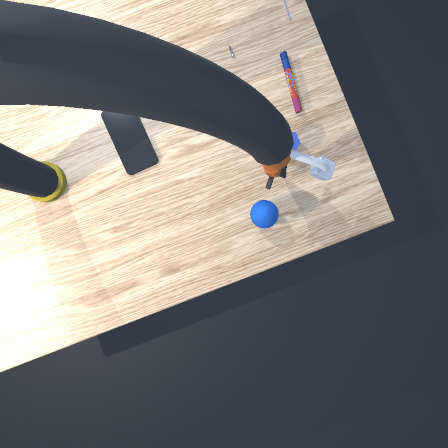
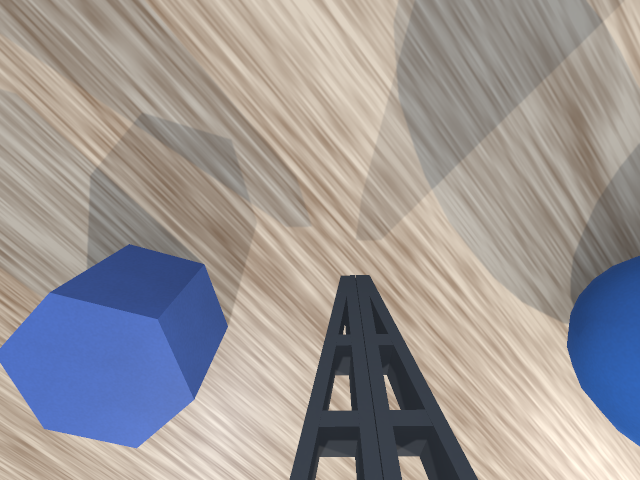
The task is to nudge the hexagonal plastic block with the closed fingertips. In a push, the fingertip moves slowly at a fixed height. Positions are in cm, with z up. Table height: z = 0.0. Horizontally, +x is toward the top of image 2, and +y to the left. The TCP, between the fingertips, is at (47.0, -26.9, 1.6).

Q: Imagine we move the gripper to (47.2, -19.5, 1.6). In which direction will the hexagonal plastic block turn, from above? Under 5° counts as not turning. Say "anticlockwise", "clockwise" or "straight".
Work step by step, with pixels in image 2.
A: The push goes from (354, 288) to (107, 283).
In image 2, it goes mostly left.
The center of mass is at (132, 337). Projected to the push's height, it's at (135, 334).
The push's line passes above the center of mass.
Pushing left, above the center of mass, turns it counterclockwise.
Answer: anticlockwise

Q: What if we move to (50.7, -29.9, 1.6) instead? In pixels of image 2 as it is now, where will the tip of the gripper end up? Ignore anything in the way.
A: (468, 165)
